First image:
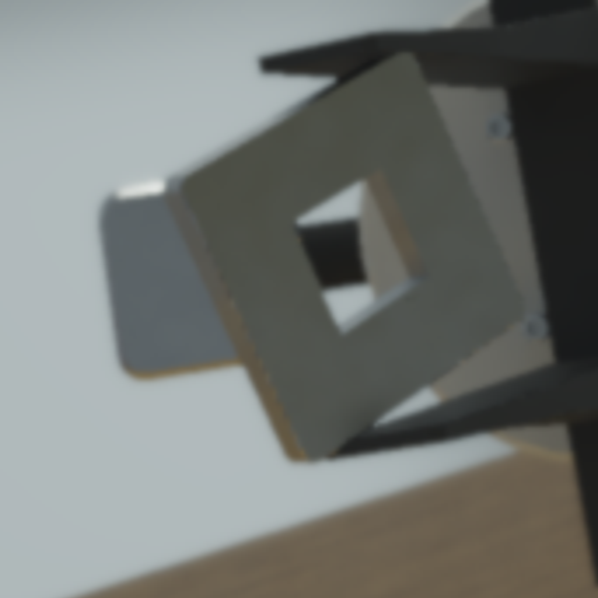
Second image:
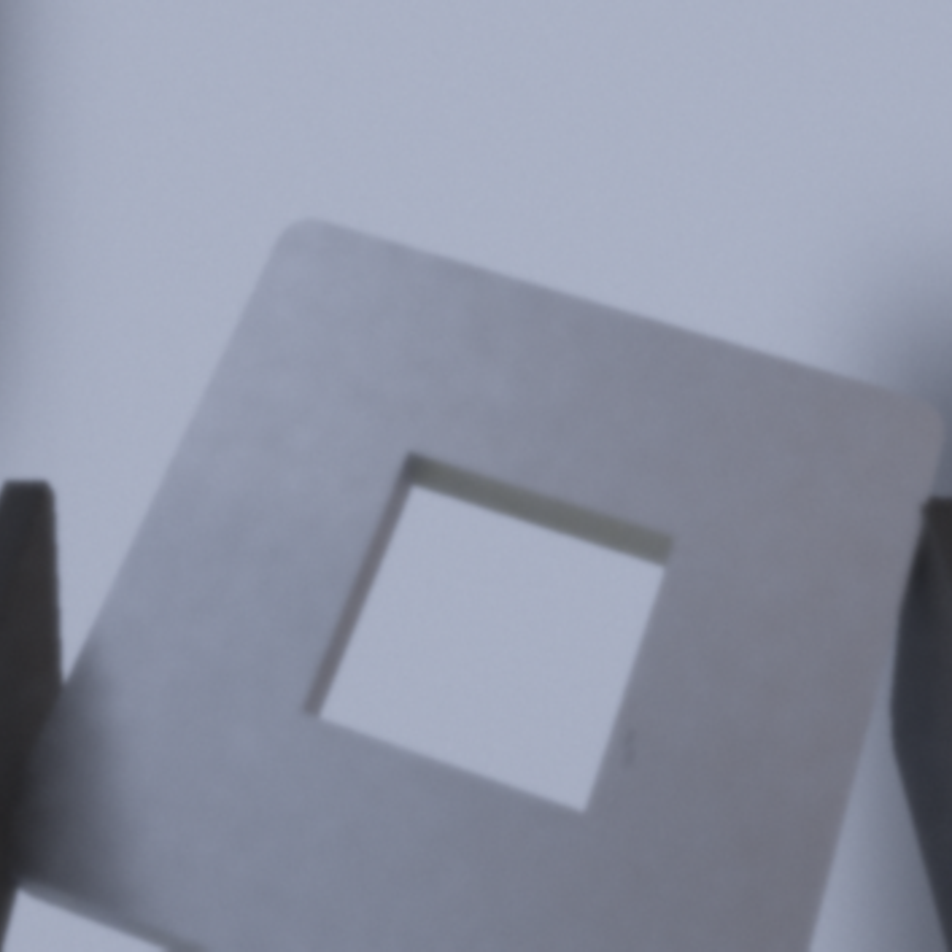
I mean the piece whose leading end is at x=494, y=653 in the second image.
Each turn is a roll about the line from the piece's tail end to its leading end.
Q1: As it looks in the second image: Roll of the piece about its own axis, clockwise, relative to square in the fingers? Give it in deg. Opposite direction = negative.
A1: 19
